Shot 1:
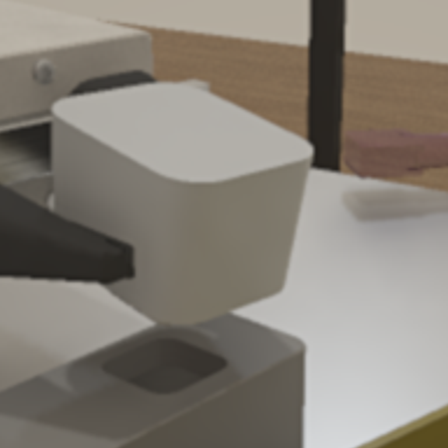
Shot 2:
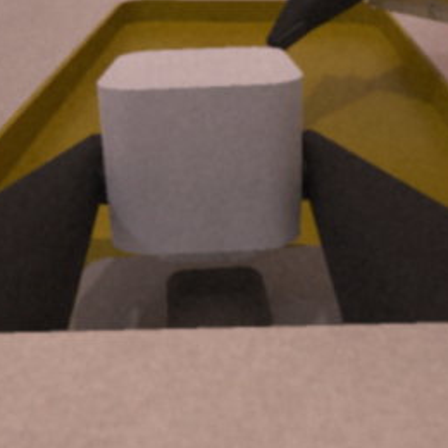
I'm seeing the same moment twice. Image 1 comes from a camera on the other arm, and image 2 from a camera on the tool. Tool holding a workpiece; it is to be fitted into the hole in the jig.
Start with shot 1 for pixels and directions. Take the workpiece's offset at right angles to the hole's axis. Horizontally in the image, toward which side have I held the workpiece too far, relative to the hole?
The right.
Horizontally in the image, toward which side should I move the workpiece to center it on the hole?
The left.
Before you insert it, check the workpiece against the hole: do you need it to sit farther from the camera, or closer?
Closer
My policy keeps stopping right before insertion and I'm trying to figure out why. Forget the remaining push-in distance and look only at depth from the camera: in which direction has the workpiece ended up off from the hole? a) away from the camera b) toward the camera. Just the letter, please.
a
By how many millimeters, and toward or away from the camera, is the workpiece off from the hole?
1 mm away from the camera.
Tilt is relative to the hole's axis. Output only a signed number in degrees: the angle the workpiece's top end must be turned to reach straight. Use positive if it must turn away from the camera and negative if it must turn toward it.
5.9
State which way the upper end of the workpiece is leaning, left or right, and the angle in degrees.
Right, 6.9 degrees
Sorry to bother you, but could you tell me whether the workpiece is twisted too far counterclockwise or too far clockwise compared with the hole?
Clockwise
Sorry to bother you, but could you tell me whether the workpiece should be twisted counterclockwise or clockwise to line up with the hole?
Counterclockwise
